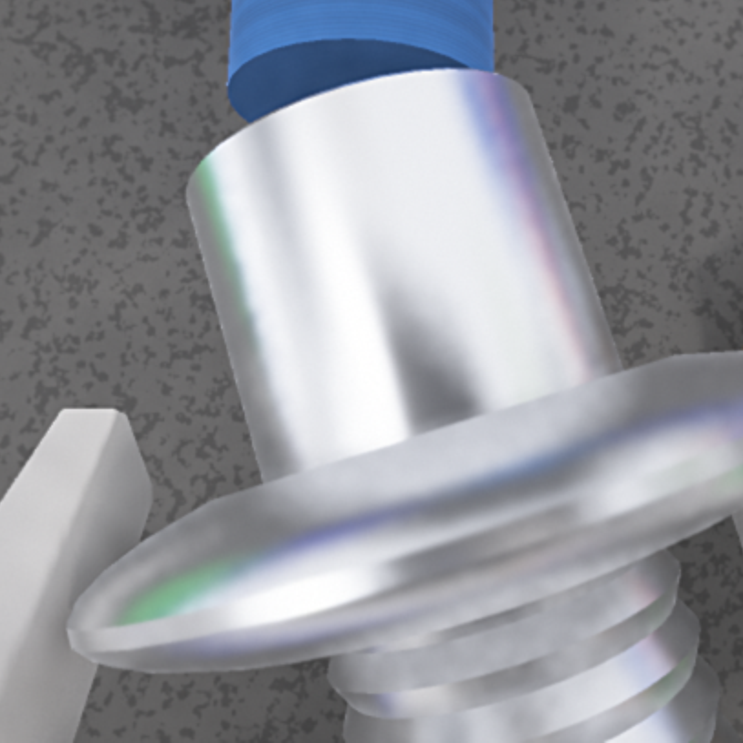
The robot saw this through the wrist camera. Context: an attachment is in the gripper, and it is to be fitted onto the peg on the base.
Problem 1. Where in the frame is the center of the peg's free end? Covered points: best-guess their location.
(362, 105)
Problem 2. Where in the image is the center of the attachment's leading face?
(362, 157)
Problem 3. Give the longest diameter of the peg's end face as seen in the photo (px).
266
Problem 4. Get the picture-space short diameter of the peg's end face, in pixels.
114
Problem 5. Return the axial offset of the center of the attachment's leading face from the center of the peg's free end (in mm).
4.5
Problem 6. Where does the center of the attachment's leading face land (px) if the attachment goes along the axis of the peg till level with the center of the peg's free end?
(363, 105)
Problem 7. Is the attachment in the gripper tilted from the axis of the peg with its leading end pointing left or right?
left
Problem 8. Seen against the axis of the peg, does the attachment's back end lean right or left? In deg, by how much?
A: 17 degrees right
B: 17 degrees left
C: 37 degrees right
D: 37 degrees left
A
